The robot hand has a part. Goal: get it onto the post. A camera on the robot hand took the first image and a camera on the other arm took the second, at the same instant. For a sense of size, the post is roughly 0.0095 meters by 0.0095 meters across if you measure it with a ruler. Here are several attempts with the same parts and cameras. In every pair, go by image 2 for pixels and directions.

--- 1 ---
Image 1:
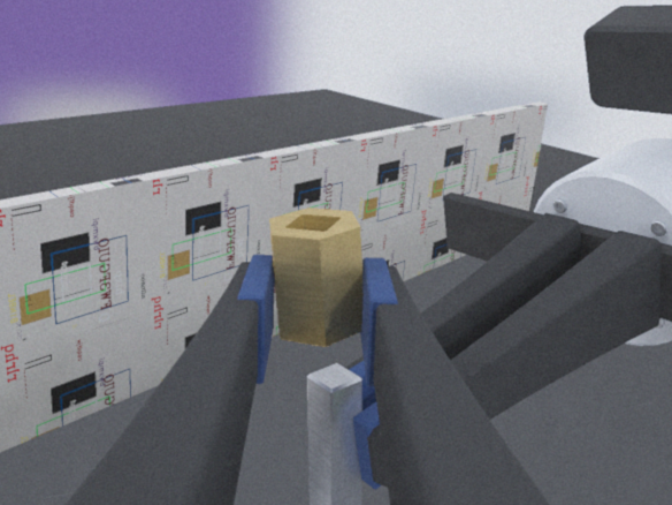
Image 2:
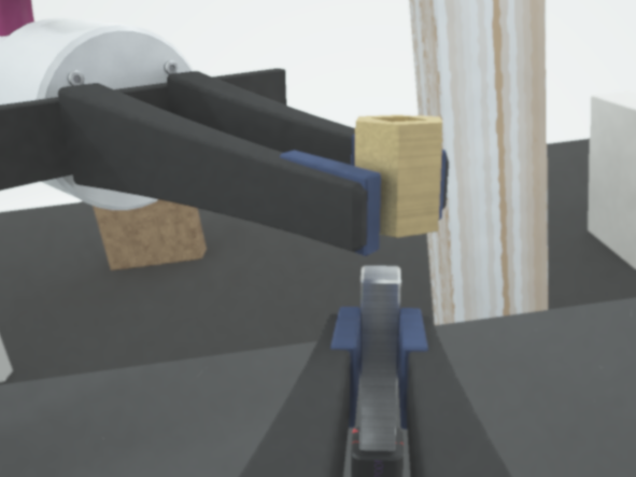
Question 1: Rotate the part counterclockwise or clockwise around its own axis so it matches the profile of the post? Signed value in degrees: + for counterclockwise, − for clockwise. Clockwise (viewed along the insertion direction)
-29
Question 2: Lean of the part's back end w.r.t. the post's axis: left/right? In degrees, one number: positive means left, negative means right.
0
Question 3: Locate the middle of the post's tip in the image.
(380, 272)

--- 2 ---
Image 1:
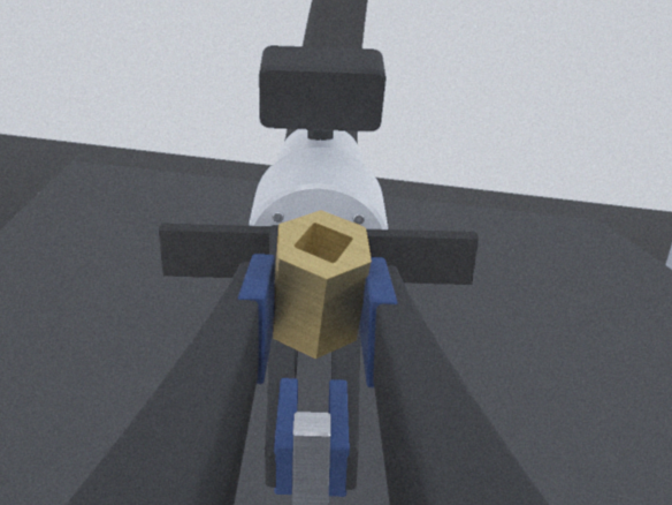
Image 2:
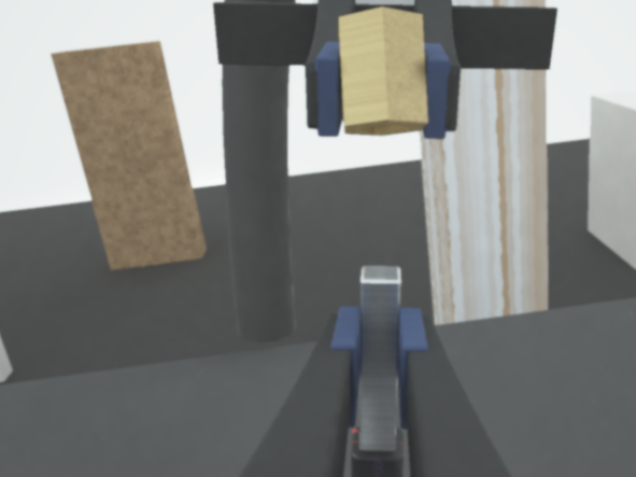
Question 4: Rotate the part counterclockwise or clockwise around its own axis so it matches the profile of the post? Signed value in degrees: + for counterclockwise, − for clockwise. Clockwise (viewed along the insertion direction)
25
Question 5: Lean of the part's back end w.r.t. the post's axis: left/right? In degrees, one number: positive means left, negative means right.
4
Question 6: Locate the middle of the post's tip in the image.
(380, 272)

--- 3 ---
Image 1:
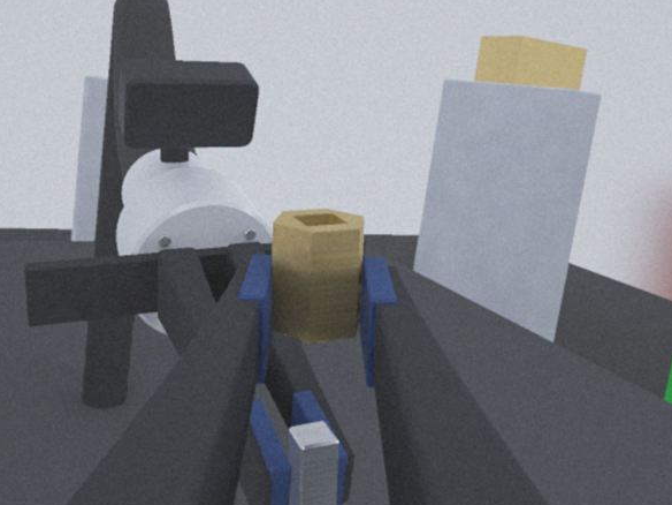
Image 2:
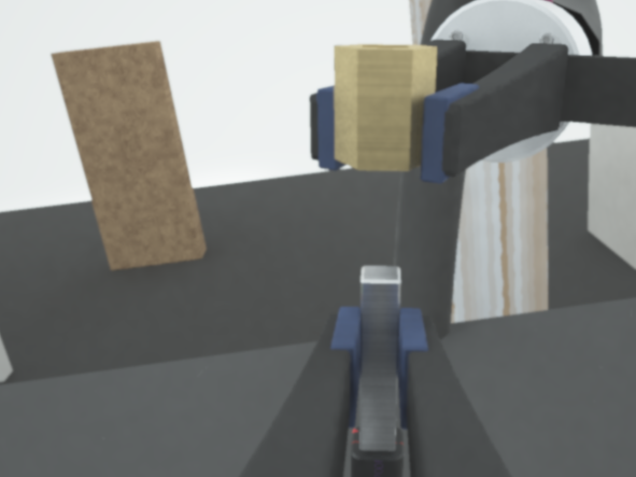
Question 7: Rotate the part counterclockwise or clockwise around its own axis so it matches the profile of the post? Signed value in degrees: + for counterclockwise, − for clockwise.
0
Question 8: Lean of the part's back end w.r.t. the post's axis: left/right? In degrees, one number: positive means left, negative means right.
0
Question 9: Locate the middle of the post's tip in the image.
(380, 272)
